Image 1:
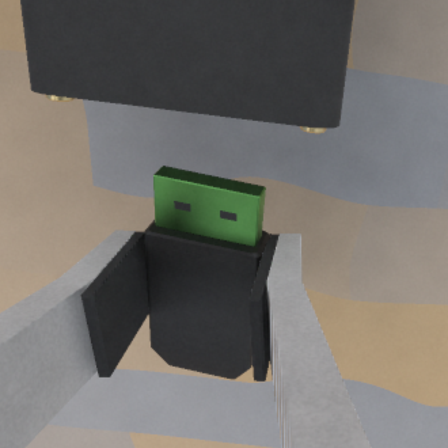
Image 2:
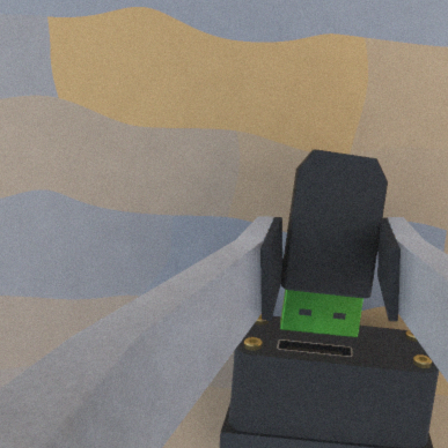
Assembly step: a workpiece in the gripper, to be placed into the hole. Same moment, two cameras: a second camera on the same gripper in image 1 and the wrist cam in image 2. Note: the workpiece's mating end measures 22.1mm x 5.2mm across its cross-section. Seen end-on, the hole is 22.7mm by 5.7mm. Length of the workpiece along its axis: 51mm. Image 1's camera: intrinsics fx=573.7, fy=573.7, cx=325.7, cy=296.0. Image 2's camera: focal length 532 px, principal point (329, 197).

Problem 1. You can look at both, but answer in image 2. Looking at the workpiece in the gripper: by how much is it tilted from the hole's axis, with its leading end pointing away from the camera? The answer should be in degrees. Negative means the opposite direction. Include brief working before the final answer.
If it were straight, the workpiece would be seen about 64° from end-on
It's seen about 73° from end-on
Its back end leans 73 - 64 = 9° away from the camera, so its leading end points towards the camera
Final answer: -9
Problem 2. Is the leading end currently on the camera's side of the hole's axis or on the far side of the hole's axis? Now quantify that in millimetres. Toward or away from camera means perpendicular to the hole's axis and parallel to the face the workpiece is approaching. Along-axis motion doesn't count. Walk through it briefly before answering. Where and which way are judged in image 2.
Image 2: leading end at (318, 330), hole at (315, 348)
Image 1: leading end at (210, 180), hole at (224, 108)
Let g be the gap along the axis, d the offset away from image 2's camera, and s the offset to the right in image 2
s ≈ 0.5 mm
In image 2 it looks 4.8 mm out along the axis: 0.89 g + 0.46 d = 4.8
In image 1 it looks 14.1 mm out along the axis: 0.98 g - 0.19 d - 0.03 s = 14.1
Solving: g = 11.9 mm, d = -12.7 mm
Final answer: camera's side, 12.7 mm
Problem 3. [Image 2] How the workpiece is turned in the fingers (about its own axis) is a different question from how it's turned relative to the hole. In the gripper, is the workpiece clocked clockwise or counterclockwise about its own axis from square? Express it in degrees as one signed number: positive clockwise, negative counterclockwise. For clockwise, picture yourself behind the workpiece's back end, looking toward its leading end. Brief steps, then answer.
Across its leading end, its midline runs from (280, 326) to (356, 334)
Square in the fingers, that would run from (280, 325) to (356, 336)
So it's rolled about 8° counterclockwise
Final answer: -8
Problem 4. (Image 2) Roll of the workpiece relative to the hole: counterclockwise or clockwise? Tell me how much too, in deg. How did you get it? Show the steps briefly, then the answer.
Across its leading end, its midline runs from (280, 326) to (356, 334)
Matched to the hole, that would run from (280, 325) to (356, 336)
So it's rolled about 7° counterclockwise
Final answer: counterclockwise, 7°
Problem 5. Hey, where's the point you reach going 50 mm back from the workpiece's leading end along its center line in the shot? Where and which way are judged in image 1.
(206, 359)
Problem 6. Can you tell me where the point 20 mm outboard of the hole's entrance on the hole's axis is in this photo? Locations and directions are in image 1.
(221, 198)
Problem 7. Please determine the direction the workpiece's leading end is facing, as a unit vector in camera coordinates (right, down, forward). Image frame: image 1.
[0.14, -0.79, -0.60]
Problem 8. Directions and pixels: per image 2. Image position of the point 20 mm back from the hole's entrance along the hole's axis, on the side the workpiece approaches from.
(321, 288)
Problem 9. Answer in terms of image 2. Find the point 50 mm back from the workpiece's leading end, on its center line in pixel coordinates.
(343, 157)
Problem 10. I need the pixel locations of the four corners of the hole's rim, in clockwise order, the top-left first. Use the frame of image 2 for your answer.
(279, 340), (350, 347), (351, 356), (278, 348)
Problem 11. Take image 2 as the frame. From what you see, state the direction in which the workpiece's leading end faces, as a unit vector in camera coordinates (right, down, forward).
[-0.14, 0.99, 0.04]
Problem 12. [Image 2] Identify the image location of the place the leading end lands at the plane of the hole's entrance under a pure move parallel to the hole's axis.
(314, 368)
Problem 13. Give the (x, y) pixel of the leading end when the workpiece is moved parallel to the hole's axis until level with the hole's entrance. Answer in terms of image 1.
(211, 120)
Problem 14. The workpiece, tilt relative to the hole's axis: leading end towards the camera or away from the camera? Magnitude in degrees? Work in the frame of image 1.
towards, 9°
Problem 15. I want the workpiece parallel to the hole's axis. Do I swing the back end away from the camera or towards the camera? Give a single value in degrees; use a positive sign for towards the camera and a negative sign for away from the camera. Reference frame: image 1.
9
